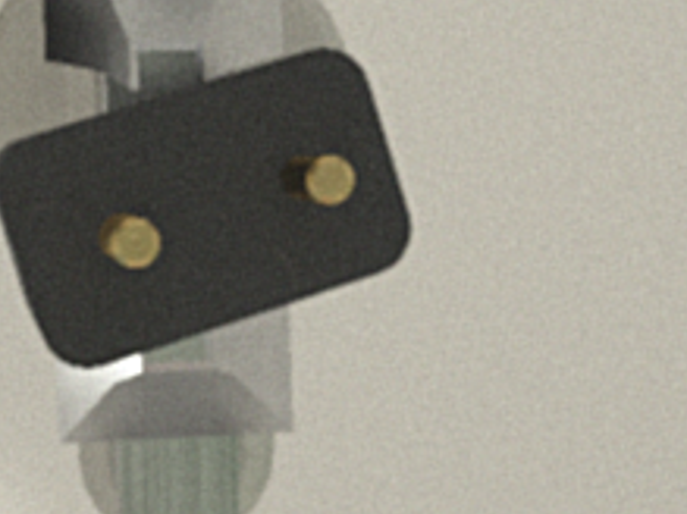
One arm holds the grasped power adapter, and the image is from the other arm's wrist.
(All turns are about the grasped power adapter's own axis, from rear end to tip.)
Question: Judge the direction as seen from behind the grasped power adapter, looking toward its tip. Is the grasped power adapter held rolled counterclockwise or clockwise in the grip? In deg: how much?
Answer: clockwise, 15°
